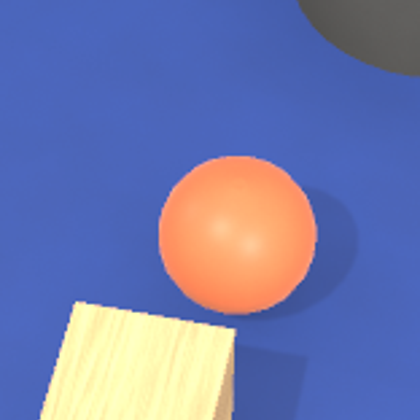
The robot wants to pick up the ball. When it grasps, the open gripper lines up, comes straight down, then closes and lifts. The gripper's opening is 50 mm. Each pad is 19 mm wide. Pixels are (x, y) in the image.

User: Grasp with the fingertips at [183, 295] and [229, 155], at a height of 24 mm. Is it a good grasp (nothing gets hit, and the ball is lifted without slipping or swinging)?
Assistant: Yes
